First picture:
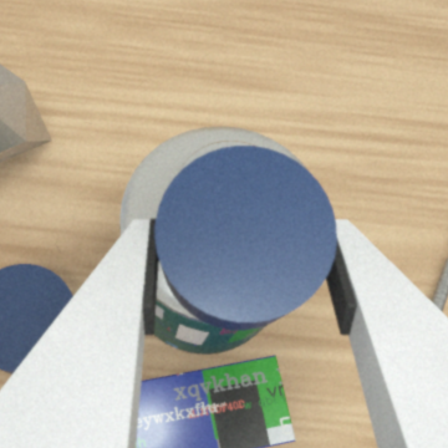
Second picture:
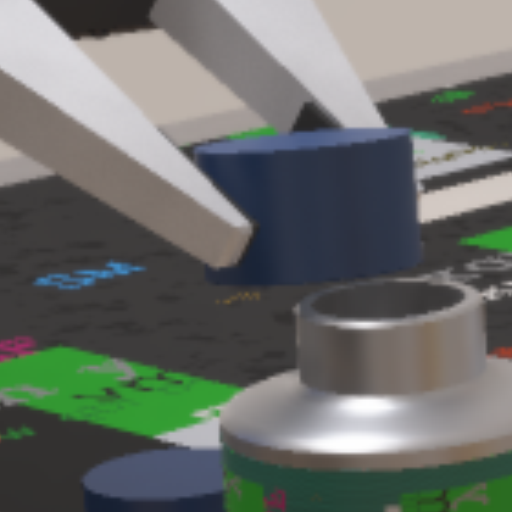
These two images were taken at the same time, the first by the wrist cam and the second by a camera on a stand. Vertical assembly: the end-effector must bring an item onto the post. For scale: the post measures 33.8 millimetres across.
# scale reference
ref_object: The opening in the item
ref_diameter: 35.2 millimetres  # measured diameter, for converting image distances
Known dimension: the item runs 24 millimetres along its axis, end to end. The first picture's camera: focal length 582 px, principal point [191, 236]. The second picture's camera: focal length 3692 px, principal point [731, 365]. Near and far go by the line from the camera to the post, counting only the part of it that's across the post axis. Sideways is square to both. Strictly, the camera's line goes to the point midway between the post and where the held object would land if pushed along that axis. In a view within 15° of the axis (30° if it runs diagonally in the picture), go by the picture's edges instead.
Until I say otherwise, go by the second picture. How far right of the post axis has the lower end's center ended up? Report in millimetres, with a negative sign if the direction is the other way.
-13
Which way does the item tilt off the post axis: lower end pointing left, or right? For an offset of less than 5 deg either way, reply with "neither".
neither
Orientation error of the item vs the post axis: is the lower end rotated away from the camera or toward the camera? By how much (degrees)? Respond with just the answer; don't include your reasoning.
toward, 6.7 deg
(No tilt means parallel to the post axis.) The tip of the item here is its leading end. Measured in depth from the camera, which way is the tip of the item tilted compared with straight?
Toward the camera
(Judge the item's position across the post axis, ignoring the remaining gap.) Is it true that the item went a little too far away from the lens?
Yes
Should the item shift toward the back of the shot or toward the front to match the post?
Toward the front
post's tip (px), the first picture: [234, 194]
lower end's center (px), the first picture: [237, 252]
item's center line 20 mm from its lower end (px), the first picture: [244, 234]
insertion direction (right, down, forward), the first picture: [-0.07, 0.31, 0.95]
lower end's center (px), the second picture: [314, 271]
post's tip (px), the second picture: [388, 300]
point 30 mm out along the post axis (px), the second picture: [377, 135]
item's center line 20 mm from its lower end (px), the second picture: [304, 161]
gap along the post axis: 4 mm
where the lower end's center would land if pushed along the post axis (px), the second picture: [316, 289]
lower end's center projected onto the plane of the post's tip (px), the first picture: [235, 256]
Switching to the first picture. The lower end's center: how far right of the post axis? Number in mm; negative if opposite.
7
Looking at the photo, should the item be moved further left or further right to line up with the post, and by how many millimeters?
Further left, 7 mm
